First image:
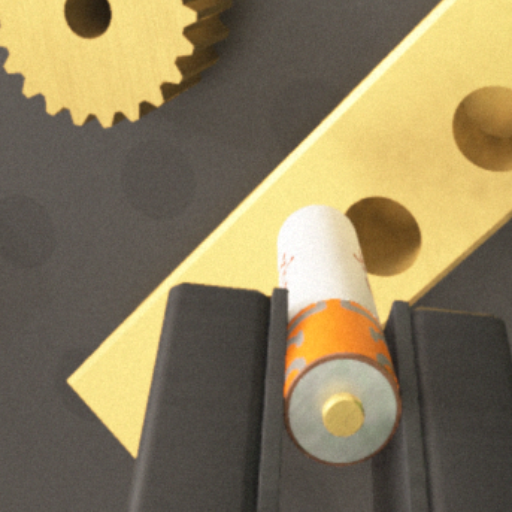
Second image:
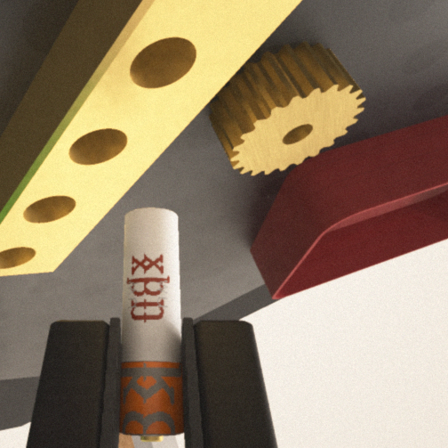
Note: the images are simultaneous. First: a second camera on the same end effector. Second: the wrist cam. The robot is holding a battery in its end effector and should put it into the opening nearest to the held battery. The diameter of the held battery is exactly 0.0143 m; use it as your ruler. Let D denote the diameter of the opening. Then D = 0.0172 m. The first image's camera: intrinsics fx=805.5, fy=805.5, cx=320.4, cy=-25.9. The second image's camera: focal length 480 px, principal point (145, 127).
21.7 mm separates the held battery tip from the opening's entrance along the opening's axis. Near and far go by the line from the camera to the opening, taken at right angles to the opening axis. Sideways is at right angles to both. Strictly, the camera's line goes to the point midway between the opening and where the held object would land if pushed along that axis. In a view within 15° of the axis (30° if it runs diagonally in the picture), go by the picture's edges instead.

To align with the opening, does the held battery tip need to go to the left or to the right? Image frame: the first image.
Right
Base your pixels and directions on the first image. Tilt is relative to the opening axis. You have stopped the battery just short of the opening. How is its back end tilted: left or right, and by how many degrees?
Right, 16°
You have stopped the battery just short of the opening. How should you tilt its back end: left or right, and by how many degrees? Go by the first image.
Left, 16°
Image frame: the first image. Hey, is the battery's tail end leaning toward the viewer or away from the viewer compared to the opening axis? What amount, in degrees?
11 degrees toward
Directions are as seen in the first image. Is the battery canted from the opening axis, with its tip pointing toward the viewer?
No
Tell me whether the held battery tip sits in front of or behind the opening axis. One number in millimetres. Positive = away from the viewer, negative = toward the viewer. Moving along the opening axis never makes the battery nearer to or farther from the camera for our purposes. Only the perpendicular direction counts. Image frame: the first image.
-3.5
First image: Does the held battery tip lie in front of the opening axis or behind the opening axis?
In front
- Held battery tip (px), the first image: (317, 242)
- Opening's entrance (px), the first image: (380, 236)
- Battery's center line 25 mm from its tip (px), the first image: (327, 309)
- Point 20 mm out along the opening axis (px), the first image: (358, 283)
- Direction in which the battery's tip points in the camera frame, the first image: [-0.07, -0.07, 1.00]
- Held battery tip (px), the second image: (151, 215)
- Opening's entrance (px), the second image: (98, 147)
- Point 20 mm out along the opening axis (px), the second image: (118, 209)
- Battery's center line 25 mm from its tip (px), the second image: (151, 313)
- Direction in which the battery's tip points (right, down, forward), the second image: [0.00, -0.87, 0.50]
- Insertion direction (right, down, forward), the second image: [-0.32, -0.78, 0.55]
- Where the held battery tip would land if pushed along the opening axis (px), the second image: (127, 151)
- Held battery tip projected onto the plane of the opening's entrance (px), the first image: (345, 197)
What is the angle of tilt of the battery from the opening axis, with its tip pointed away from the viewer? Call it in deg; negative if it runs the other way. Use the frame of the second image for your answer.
-3
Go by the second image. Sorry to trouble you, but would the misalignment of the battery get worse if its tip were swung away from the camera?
No
